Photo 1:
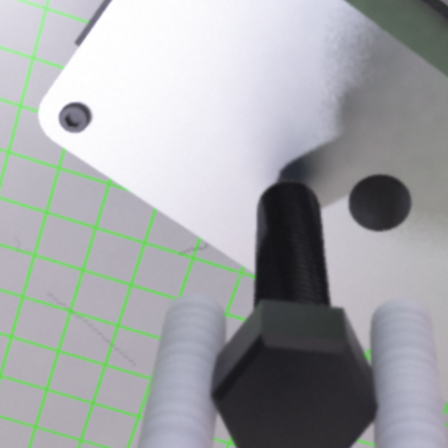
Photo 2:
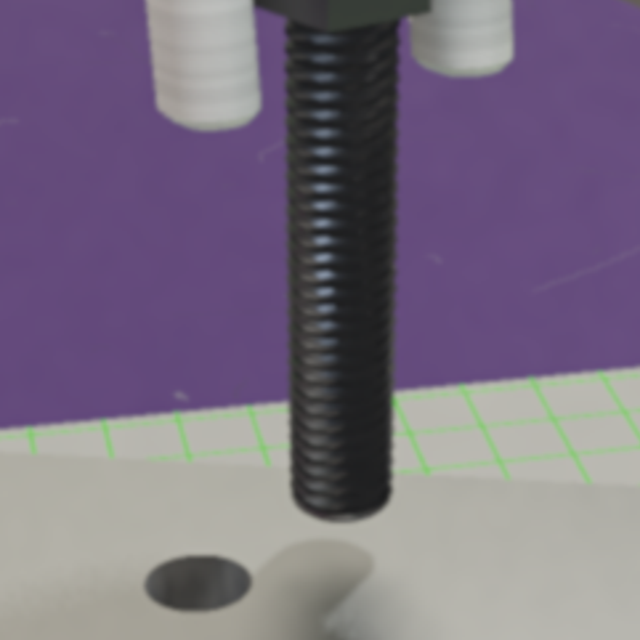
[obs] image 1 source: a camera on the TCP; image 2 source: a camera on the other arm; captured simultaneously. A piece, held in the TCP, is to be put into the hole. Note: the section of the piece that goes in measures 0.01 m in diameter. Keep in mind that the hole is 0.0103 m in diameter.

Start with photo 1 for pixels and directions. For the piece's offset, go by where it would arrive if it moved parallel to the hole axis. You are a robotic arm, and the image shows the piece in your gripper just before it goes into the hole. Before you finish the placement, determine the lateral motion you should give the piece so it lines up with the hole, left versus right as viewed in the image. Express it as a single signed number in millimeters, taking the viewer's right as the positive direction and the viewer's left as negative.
+14.4 mm

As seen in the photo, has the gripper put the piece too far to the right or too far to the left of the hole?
It has put it too far to the left.

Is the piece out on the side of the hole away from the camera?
No

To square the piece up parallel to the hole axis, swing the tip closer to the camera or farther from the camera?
closer

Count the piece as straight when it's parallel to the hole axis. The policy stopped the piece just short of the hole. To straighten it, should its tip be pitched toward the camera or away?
Its tip should be pitched toward the camera.

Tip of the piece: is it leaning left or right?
Left.

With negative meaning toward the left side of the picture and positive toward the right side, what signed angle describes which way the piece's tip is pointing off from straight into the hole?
-3°
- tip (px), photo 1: [288, 208]
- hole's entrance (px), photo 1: [379, 203]
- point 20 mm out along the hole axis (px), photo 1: [385, 262]
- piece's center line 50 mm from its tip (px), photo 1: [294, 358]
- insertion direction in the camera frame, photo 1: [0.03, -0.37, 0.93]
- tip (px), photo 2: [341, 494]
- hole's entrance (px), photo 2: [198, 582]
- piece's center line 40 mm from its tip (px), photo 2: [341, 116]
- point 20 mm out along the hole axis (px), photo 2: [189, 394]
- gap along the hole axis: 0.63 cm
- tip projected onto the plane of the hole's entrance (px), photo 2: [341, 551]
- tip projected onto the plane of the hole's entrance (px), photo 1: [290, 191]
